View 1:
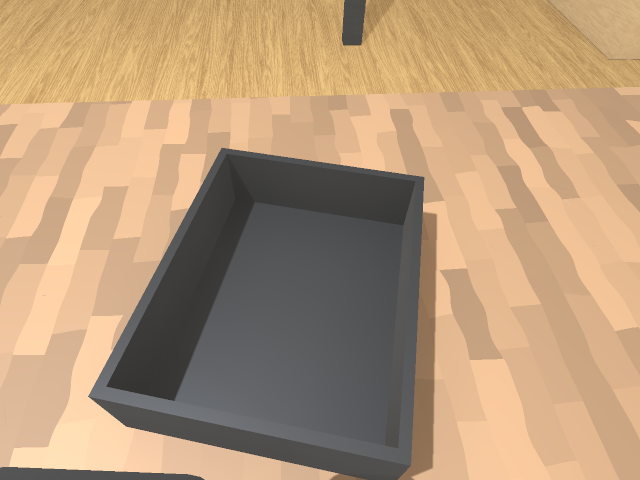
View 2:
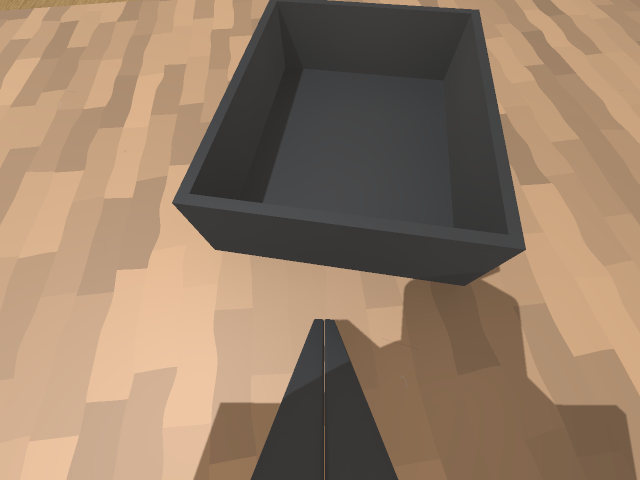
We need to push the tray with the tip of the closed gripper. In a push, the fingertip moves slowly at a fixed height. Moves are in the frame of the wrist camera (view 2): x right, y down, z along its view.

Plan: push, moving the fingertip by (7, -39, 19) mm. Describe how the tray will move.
It slides along with almost no turn.

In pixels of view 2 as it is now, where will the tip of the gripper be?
(340, 222)

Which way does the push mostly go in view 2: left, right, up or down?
up
